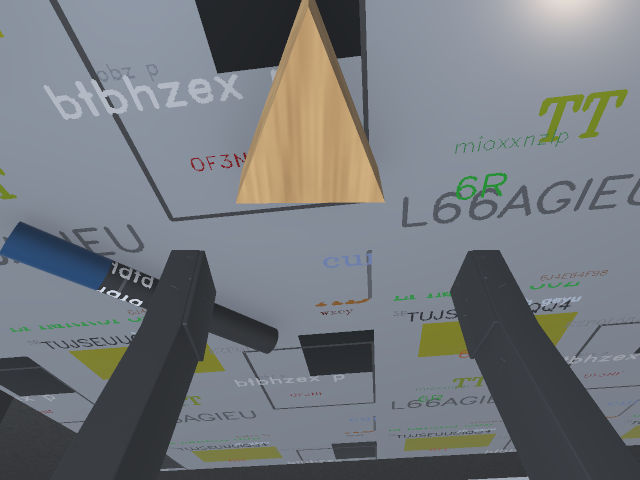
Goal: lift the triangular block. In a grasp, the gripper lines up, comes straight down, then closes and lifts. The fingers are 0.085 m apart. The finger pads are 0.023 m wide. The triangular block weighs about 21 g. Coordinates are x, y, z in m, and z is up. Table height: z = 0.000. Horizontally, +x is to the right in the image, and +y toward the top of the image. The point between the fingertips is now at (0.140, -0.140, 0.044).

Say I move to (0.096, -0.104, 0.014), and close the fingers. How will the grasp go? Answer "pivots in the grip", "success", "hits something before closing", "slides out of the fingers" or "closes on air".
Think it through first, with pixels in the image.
Open fingertips: (65, 130) and (329, 133)
Their height above the table: 0.014 m
Way in: a finger hits the triangular block at (335, 112).
Answer: hits something before closing

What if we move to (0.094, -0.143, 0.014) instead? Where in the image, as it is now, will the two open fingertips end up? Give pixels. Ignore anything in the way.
(107, 218) and (323, 219)

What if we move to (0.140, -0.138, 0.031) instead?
(215, 241) and (451, 241)

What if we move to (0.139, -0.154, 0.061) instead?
(205, 339) and (455, 337)

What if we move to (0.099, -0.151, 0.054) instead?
(89, 317) and (338, 316)

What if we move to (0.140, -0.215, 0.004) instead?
(250, 301) and (405, 300)

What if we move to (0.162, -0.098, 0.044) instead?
(259, 170) and (575, 172)
